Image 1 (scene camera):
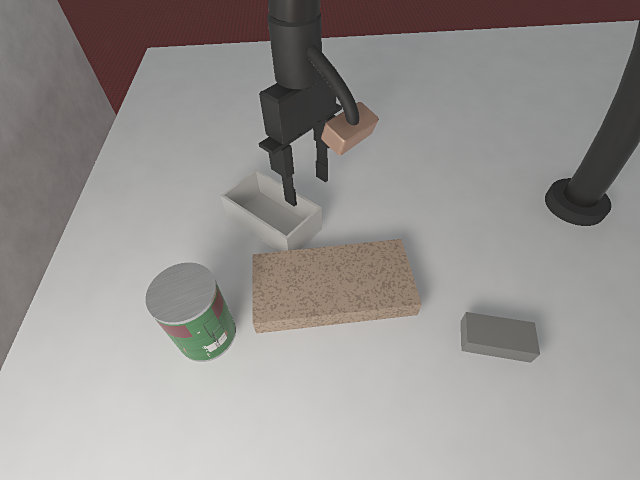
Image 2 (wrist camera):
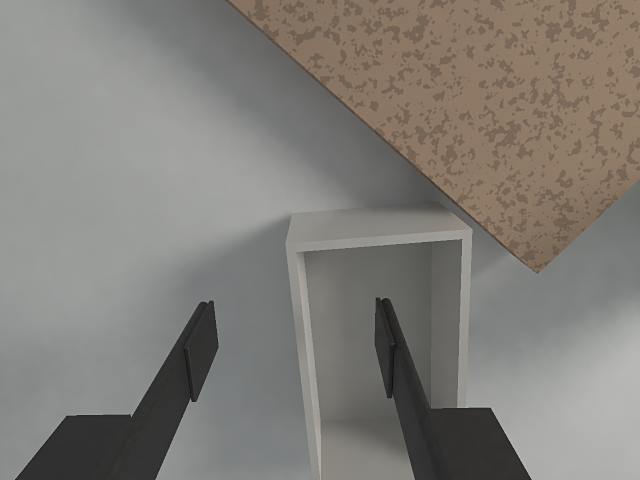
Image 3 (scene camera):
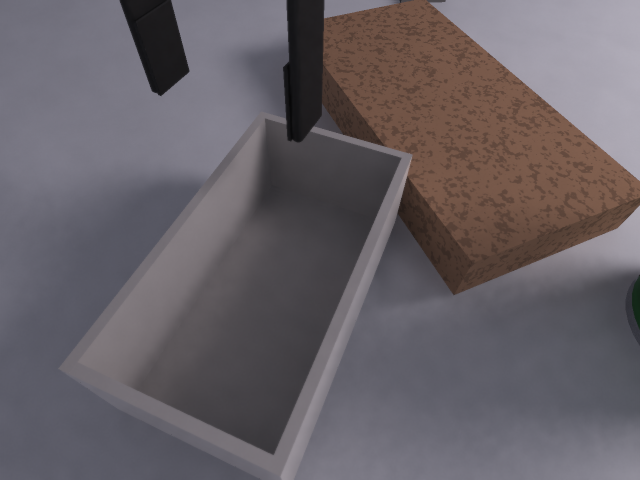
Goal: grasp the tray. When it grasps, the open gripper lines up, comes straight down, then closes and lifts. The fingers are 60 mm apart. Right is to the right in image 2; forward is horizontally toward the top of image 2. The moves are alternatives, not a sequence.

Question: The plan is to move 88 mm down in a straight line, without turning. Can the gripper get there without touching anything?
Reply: No

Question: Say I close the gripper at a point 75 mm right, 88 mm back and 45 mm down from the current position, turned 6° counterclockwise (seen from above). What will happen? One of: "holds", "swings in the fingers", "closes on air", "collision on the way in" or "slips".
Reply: holds

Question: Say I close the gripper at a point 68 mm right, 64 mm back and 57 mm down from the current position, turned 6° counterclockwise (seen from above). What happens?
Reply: It's held firmly, and lifts cleanly.

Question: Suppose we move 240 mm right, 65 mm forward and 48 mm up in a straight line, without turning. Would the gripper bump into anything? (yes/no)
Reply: yes

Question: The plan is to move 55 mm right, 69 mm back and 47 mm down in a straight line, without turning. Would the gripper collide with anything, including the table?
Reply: Yes.

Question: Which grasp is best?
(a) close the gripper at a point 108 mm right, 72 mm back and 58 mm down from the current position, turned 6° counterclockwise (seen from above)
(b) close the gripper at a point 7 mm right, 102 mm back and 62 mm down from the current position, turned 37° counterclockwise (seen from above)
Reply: (b)

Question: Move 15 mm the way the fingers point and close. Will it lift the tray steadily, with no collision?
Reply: No

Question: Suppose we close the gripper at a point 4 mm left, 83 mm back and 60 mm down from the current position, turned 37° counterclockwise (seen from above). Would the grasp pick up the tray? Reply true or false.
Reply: true

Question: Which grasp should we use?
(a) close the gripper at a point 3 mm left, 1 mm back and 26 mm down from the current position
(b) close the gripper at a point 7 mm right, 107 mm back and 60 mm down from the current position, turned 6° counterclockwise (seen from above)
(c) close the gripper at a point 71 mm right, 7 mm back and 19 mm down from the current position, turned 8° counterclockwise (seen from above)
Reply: (a)
